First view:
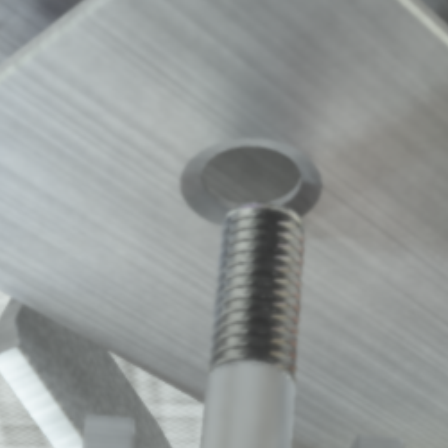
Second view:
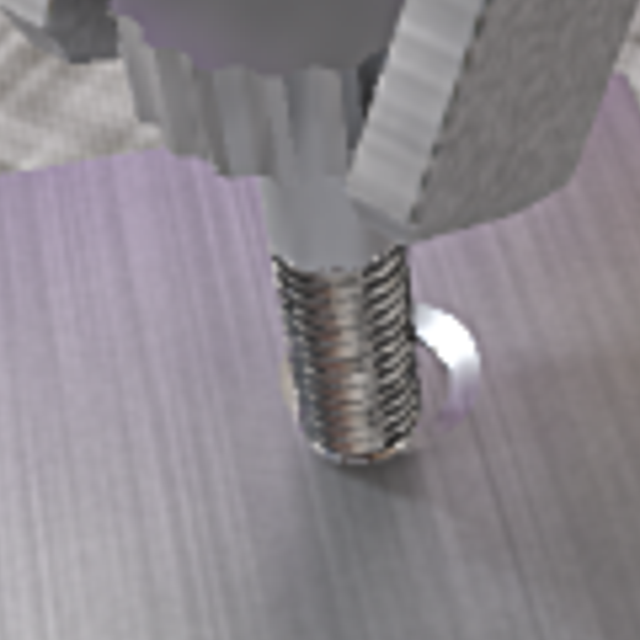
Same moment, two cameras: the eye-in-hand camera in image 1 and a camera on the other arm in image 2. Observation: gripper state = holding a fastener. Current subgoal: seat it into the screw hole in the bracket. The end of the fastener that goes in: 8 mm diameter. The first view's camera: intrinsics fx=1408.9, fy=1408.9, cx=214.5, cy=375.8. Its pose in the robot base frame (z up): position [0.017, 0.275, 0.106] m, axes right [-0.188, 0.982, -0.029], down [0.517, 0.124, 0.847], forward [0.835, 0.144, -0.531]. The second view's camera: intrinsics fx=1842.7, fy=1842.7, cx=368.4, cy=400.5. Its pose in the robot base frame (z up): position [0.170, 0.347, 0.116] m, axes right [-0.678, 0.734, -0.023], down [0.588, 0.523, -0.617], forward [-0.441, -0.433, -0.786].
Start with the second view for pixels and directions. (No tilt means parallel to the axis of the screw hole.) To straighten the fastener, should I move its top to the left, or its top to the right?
Top to the right
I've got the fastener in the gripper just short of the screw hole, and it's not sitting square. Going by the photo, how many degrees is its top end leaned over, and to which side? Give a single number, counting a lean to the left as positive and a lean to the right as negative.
3.1°
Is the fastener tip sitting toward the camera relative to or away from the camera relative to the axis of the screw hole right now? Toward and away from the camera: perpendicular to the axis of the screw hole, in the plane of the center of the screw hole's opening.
Toward
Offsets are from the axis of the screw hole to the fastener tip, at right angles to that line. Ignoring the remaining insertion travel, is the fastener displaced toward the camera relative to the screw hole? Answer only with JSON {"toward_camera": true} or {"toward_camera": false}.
{"toward_camera": true}
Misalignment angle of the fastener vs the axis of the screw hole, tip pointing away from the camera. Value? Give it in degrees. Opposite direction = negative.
-1.0
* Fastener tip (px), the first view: (263, 226)
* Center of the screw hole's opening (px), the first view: (250, 186)
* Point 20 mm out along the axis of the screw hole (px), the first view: (247, 370)
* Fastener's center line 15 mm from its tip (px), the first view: (252, 361)
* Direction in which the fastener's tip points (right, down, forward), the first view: [0.08, -0.85, 0.52]
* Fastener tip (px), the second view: (361, 417)
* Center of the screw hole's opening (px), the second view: (380, 373)
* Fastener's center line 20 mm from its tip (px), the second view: (331, 190)
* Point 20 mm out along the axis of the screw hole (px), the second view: (373, 150)
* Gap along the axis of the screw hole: 1 mm
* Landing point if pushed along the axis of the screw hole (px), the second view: (361, 427)
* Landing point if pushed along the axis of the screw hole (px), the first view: (264, 216)
